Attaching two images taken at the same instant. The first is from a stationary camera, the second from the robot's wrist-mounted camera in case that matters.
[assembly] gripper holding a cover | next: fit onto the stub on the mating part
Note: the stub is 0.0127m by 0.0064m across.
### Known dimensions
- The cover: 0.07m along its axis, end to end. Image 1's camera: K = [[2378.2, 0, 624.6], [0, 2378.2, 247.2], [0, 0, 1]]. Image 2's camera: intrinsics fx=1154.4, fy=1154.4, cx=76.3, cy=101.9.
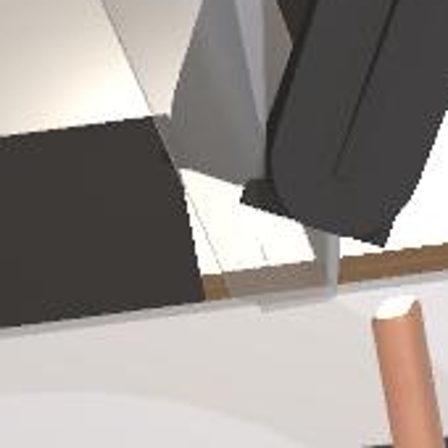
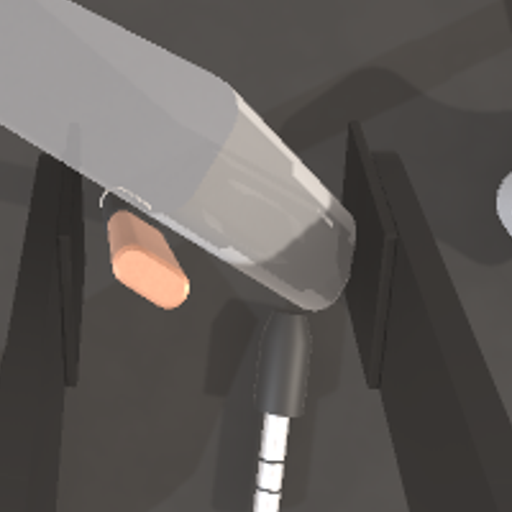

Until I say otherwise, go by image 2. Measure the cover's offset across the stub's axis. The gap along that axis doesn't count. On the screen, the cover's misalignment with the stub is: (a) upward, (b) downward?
(a) upward
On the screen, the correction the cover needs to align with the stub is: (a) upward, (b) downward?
(b) downward
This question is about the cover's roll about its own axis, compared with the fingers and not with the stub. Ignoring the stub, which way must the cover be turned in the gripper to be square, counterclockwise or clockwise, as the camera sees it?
It must be turned counterclockwise in the gripper.
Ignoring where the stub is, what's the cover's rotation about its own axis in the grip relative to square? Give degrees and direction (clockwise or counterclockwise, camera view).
34° clockwise
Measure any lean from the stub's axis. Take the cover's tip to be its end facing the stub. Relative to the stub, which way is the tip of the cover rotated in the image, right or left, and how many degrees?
Right, 23 degrees
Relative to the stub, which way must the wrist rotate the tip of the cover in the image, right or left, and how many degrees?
Left, 23 degrees
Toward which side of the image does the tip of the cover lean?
Right
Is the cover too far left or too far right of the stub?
right
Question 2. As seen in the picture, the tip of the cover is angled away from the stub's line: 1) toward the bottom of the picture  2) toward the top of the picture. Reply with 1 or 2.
1
